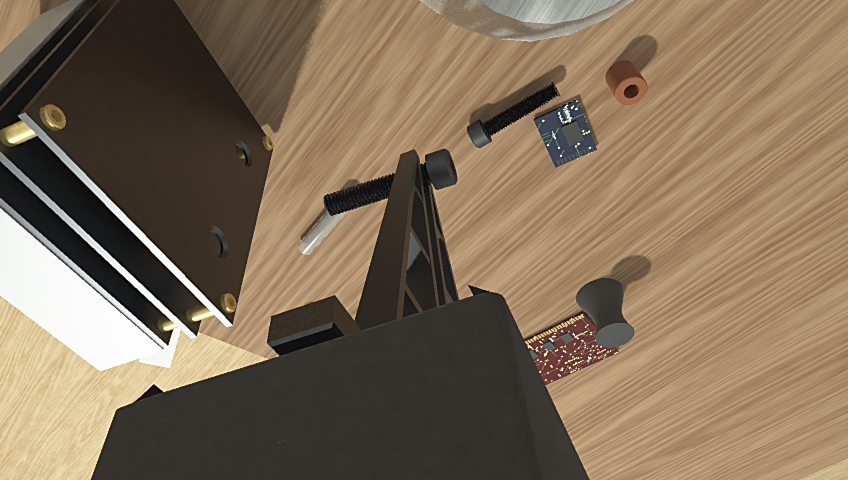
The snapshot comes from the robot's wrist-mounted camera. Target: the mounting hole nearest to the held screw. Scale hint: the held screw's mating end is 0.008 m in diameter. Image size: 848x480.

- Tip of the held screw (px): (328, 205)

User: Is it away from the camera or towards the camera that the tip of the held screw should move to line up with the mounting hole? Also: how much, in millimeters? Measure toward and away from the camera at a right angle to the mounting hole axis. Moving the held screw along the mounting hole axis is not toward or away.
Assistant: 1 mm towards

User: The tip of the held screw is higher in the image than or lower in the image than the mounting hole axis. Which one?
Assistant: Lower
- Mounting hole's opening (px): (218, 241)
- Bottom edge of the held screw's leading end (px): (331, 216)
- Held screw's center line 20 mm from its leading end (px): (381, 188)

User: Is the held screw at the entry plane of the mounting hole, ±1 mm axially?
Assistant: No

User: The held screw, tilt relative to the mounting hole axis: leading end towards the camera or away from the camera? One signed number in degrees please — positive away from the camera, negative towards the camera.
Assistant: 1.1
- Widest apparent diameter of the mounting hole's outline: 27 px
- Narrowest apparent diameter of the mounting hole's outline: 14 px

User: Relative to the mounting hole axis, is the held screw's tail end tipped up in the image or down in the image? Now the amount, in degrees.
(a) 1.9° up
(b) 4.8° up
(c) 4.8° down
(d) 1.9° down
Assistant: d

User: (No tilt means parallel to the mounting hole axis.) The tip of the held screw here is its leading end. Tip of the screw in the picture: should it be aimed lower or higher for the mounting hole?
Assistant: lower
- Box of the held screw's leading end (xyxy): [323, 195, 333, 216]
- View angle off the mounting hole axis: 60.0°
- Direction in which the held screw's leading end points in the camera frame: [-0.93, 0.28, 0.23]
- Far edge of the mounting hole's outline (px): (224, 239)
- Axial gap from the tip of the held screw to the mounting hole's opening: 44 mm
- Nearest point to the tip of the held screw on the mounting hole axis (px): (326, 202)
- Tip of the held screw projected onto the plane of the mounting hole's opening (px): (220, 244)
